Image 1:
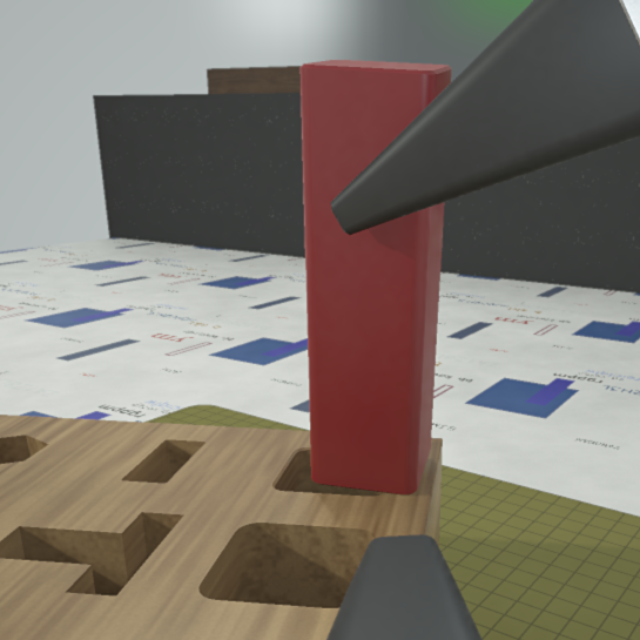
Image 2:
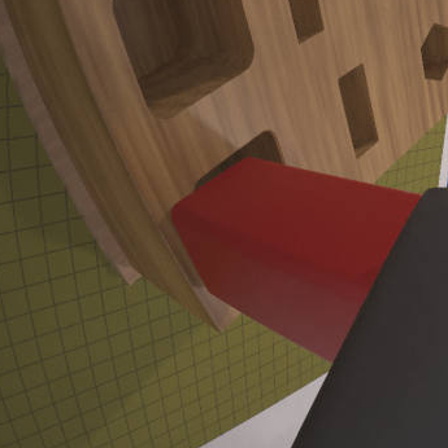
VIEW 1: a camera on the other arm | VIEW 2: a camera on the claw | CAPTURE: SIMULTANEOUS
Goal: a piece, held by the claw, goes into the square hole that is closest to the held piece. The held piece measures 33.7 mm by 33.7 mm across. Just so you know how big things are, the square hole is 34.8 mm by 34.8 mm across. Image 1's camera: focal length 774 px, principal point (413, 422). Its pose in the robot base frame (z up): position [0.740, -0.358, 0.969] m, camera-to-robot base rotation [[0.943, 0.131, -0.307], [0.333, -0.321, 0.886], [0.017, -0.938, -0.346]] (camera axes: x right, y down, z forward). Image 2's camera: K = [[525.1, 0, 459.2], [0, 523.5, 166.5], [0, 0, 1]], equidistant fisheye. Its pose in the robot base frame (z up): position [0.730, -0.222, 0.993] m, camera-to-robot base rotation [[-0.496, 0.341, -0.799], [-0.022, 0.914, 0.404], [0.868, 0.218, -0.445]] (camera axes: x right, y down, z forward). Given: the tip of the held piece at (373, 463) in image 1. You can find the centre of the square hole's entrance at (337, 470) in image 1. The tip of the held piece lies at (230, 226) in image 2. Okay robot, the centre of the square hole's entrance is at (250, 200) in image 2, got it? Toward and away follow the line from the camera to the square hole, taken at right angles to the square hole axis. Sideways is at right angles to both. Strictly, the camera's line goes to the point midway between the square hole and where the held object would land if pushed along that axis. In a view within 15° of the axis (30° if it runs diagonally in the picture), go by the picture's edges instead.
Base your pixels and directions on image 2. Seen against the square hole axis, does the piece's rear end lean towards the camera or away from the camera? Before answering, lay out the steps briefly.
Tip at (230, 226)
50 mm back along its center line: (341, 270)
If it were straight, that would be at (352, 282)
The difference has a component of 13.6 px towards the camera
At about 2.29 px/mm, that's 13.6 / 2.29 = 5.9 mm
Its rear end leans asin(5.9 / 50) = 7° that way, so its tip points away from the camera
So: Towards
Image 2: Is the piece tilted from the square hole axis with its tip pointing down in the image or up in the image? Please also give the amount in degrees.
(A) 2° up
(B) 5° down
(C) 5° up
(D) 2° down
D
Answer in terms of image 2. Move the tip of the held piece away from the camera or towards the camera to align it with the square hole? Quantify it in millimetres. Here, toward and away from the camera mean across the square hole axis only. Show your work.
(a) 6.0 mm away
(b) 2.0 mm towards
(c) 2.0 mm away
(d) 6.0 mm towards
Image 2: tip at (230, 226), square hole at (250, 200)
Image 1: tip at (373, 463), square hole at (337, 470)
Let g be the gap along the axis, d the offset away from image 2's camera, and s the offset downward in image 2
s ≈ 10.1 mm
In image 2 it looks -2.9 mm out along the axis: 0.68 g + 0.73 d - 0.03 s = -2.9
In image 1 it looks 1.7 mm out along the axis: 0.92 g + 0.37 d + 0.15 s = 1.7
Solving: g = 2.6 mm, d = -6.0 mm
So: a
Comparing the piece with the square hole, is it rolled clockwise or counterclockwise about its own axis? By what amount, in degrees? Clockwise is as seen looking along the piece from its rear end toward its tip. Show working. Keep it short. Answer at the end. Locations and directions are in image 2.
Across its tip, its midline runs from (190, 255) to (267, 199)
Matched to the square hole, that would run from (192, 258) to (266, 196)
So it's rolled about 4° clockwise
So: 4° clockwise
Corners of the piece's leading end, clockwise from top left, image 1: (338, 435), (429, 446), (413, 496), (311, 483)
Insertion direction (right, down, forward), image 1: [-0.02, 0.94, 0.35]
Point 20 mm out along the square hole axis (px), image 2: (292, 217)
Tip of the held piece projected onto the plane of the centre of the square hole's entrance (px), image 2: (225, 223)
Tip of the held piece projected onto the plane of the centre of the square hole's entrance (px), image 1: (373, 471)
